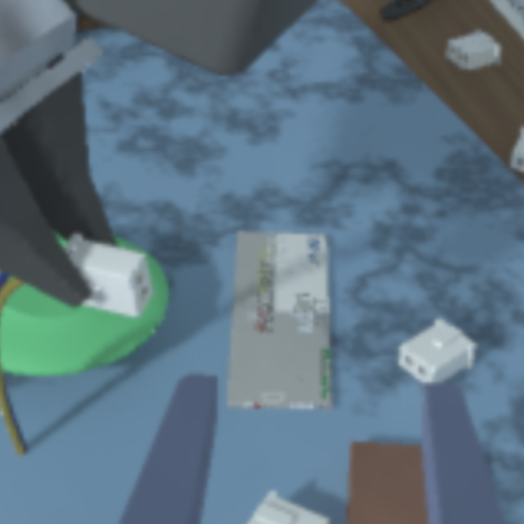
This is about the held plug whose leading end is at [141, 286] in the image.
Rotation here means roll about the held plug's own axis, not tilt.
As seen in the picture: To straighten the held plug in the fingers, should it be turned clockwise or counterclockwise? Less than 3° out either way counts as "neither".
clockwise
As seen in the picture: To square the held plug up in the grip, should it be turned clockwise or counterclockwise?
clockwise
